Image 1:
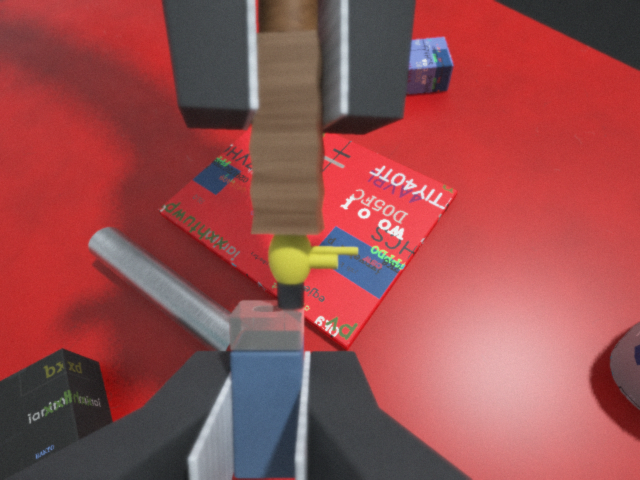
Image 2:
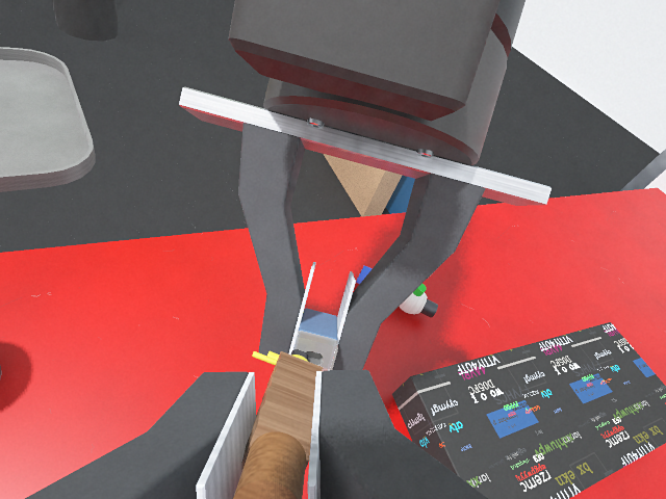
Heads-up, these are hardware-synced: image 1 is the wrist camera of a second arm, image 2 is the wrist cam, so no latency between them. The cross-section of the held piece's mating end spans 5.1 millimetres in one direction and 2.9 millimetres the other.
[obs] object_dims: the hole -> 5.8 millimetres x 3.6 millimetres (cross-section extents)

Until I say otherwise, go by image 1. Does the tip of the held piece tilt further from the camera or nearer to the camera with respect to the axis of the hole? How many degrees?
Further, 1 degree

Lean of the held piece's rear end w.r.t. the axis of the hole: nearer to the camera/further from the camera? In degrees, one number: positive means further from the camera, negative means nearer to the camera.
-1

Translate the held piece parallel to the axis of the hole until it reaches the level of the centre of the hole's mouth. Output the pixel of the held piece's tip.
x=291, y=308

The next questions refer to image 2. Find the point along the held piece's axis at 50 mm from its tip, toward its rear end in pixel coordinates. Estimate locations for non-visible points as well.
x=274, y=473

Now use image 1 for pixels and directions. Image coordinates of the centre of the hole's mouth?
x=269, y=308

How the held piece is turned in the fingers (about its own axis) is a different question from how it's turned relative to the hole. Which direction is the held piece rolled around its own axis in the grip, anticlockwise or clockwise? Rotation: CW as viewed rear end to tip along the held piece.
Clockwise

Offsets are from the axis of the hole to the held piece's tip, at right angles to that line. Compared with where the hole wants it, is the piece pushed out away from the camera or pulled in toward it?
Pulled in

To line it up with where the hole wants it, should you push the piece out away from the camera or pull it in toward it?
Push out

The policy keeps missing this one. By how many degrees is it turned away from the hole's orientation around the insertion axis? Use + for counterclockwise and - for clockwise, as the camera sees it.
-7°

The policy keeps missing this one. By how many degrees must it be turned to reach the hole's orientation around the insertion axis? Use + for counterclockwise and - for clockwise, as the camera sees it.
7°

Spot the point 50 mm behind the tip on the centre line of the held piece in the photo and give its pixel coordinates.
x=288, y=17

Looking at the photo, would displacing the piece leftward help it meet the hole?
Yes

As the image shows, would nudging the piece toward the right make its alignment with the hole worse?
Yes

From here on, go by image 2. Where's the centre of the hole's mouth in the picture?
x=313, y=358

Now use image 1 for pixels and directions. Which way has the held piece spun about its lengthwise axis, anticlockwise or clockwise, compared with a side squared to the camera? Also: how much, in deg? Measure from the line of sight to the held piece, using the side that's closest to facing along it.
Clockwise, 12 degrees

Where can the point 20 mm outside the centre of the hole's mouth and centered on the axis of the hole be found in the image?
x=267, y=200

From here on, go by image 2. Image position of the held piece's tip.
x=299, y=355

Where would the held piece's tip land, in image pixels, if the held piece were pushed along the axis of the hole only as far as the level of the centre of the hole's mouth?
x=299, y=354

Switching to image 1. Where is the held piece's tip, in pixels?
x=290, y=306

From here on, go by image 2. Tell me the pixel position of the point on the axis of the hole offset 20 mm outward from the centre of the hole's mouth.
x=309, y=392
